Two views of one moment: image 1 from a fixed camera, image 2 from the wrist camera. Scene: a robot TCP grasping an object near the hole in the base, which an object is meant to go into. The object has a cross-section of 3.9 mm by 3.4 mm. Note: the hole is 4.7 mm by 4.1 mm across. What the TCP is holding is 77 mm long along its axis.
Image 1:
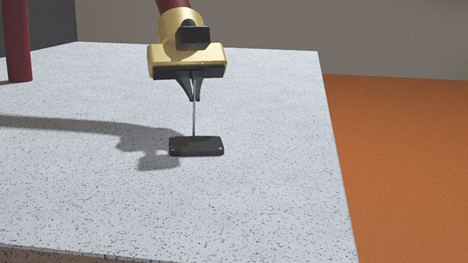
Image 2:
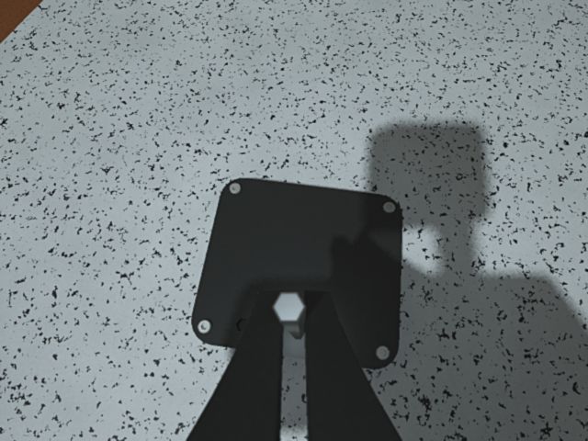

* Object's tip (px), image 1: (193,136)
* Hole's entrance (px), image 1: (207,137)
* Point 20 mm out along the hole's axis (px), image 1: (207,123)
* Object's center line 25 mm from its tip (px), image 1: (194,118)
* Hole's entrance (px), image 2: (242,325)
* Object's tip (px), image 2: (298,333)
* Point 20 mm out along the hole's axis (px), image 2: (232,321)
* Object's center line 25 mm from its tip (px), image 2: (296,330)
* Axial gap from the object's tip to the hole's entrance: 1.8 mm
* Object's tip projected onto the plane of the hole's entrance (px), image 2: (298,334)
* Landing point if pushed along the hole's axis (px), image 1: (193,137)
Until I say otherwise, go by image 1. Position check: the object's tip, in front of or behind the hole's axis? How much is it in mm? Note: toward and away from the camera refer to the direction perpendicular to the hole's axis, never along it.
0.9 mm in front
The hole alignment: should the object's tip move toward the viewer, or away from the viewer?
Away
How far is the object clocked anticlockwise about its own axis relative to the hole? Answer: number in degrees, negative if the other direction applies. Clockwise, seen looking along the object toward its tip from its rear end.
+7.9
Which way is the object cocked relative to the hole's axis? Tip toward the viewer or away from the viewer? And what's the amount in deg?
0.4° away
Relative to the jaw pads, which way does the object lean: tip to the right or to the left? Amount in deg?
1.5° left
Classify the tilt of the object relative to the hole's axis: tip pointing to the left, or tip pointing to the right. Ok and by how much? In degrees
1.2° left
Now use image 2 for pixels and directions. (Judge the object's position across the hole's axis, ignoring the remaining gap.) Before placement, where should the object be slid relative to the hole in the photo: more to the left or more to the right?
It should be slid more to the left.
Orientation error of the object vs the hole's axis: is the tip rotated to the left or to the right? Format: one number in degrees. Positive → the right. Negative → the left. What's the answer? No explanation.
+1.1
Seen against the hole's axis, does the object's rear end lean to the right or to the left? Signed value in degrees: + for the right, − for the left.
-1.1
